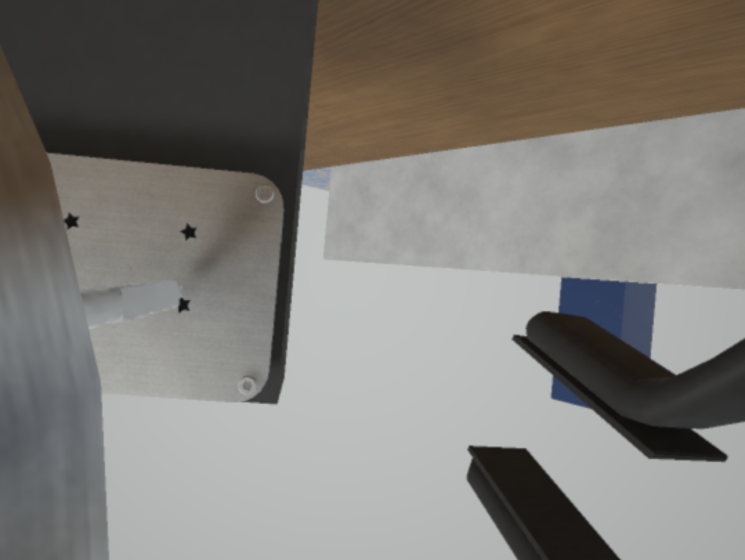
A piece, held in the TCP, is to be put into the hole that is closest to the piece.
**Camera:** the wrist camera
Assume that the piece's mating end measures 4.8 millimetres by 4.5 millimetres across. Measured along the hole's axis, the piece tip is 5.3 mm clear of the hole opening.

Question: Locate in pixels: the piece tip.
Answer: [175, 292]
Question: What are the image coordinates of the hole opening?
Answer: [182, 304]
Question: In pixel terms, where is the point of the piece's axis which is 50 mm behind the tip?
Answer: [91, 308]
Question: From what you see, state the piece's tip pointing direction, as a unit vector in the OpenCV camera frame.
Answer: [-0.06, 0.00, 1.00]
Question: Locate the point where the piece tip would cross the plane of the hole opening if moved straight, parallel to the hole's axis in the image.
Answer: [180, 291]
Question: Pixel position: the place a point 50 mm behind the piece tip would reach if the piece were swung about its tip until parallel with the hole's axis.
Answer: [91, 308]
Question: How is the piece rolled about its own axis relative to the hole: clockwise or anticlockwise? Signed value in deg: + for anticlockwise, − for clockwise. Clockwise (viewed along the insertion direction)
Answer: 10
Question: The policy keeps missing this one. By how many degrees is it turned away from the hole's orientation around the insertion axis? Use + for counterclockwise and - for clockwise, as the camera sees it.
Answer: 10°
